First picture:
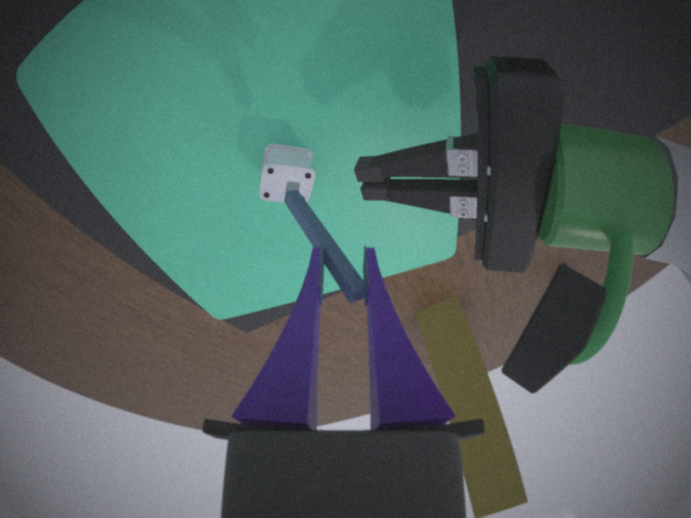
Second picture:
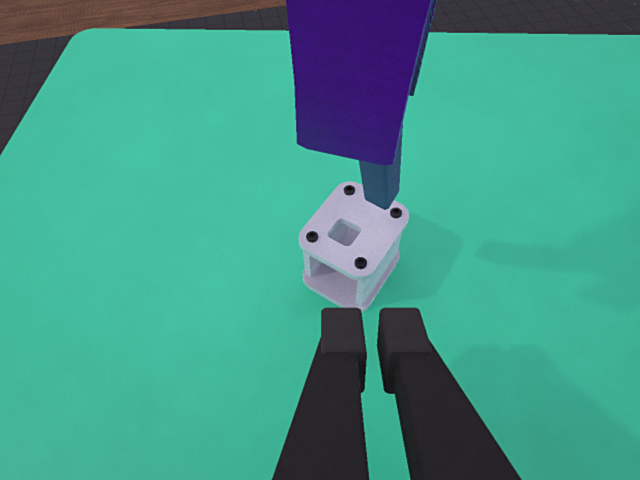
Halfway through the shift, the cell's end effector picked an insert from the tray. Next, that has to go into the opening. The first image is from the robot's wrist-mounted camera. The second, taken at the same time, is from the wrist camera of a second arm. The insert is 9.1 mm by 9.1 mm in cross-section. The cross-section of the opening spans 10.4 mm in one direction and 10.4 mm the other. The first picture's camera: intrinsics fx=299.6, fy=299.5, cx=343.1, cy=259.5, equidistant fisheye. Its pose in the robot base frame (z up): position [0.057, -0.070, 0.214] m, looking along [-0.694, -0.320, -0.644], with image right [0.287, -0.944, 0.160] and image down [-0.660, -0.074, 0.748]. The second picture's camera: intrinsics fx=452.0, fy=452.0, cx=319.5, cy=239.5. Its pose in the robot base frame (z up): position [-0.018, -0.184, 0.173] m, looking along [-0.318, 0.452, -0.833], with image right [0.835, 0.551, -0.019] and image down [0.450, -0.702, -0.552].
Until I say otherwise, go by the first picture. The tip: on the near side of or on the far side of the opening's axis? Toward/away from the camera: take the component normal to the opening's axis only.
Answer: Near side

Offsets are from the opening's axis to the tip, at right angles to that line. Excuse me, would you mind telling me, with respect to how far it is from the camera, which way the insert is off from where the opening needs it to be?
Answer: Too near the camera

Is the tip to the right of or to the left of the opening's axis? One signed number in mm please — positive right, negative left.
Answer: -1.5

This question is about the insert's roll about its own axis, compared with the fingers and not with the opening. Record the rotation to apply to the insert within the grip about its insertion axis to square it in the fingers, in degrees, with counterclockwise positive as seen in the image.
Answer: +18°

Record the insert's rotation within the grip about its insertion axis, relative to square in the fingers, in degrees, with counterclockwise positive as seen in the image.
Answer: -18°

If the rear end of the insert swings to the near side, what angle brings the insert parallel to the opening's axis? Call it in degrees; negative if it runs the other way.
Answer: 1

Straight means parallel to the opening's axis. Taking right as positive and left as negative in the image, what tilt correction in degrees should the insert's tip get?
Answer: 20°

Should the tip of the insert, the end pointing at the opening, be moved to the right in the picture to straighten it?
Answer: Yes
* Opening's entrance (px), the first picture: [292, 187]
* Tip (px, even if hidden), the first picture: [291, 195]
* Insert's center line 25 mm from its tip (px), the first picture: [306, 219]
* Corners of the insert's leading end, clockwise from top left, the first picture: [286, 190], [298, 189], [295, 200], [284, 201]
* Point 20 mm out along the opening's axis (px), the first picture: [293, 204]
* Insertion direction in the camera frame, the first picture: [-0.16, -0.75, 0.64]
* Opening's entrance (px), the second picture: [344, 232]
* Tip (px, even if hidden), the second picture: [381, 193]
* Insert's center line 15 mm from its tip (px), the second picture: [380, 176]
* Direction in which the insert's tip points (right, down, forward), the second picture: [0.15, 0.25, 0.96]
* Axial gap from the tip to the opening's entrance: 25.8 mm
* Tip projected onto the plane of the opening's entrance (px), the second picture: [375, 237]
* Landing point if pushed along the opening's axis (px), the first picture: [290, 174]
